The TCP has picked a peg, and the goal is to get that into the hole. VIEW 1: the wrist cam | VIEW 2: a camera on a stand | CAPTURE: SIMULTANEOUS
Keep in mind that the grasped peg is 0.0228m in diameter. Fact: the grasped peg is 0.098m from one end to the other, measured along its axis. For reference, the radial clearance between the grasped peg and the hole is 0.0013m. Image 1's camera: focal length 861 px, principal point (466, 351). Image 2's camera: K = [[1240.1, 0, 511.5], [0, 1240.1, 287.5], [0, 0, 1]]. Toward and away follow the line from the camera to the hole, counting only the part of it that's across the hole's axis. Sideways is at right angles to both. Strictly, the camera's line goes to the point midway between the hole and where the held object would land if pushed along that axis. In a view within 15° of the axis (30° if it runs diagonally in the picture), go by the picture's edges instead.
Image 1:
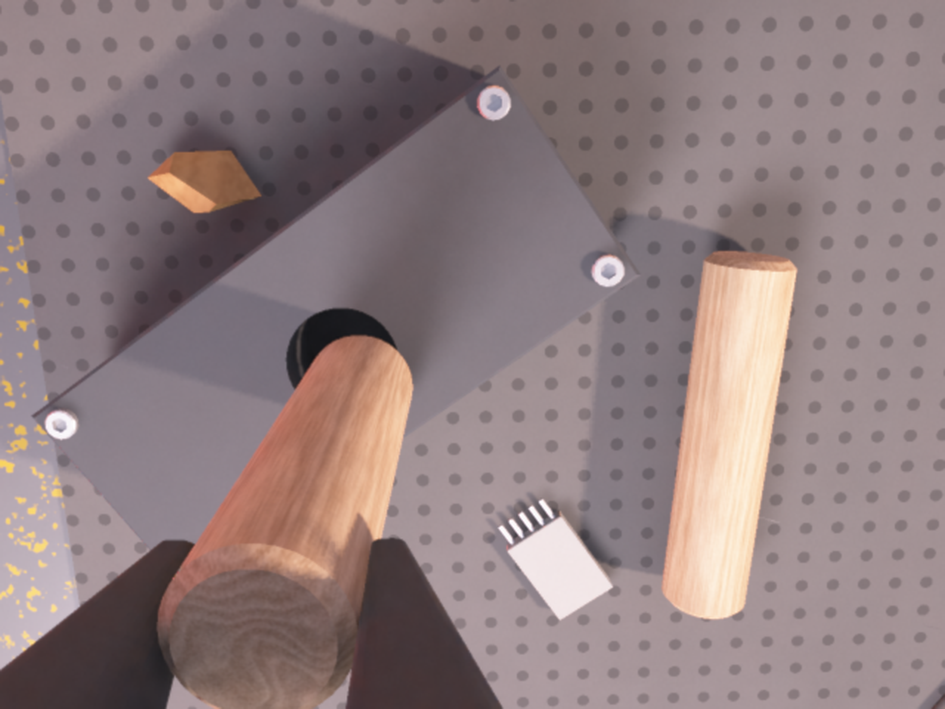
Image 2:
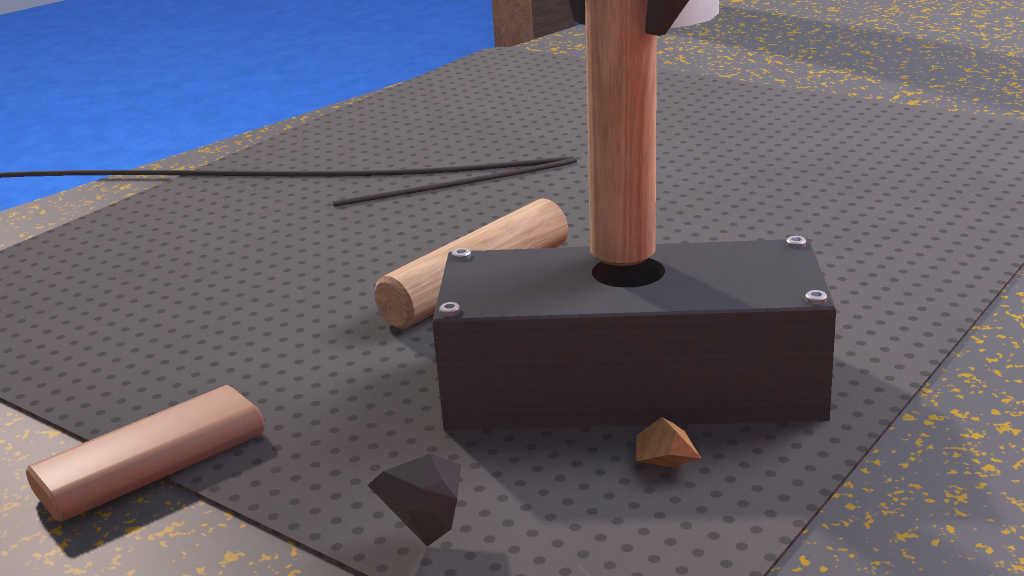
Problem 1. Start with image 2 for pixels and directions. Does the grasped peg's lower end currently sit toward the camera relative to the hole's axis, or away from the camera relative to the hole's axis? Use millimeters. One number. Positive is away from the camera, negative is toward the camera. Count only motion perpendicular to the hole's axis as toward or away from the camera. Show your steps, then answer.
Image 2: tip at (622, 254), hole at (628, 271)
Image 1: tip at (361, 383), hole at (342, 363)
Let g be the gap along the axis, d the offset away from image 2's camera, and s the offset to the right in image 2
s ≈ -1.8 mm
In image 2 it looks 6.0 mm out along the axis: 0.9 g + 0.44 d = 6.0
In image 1 it looks 5.7 mm across the axis (right is positive): 0.89 d - 0.45 s = 5.7
Solving: g = 4.0 mm, d = 5.5 mm
Answer: +5.5
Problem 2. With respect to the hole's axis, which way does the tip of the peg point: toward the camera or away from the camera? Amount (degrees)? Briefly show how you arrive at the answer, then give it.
If it were straight, the peg would be seen about 65° from end-on
It's seen about 65° from end-on
Its tail end leans 65 - 65 = 0°
Answer: 0°
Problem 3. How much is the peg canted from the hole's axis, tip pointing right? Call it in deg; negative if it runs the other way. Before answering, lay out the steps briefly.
Tip at (622, 254)
50 mm back along its center line: (621, 118)
If it were straight, that would be at (619, 118)
The difference has a component of 2.7 px right
At about 3.01 px/mm, that's 2.7 / 3.01 = 0.9 mm
Its tail end leans asin(0.9 / 50) = 1° that way, so its tip points left
Answer: -1
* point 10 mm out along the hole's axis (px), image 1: (336, 375)
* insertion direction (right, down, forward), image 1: [-0.01, -0.24, 0.97]
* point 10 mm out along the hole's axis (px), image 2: (627, 245)
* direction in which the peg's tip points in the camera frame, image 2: [0.05, 0.90, 0.44]
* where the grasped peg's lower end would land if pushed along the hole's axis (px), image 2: (623, 264)
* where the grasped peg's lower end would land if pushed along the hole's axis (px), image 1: (363, 378)
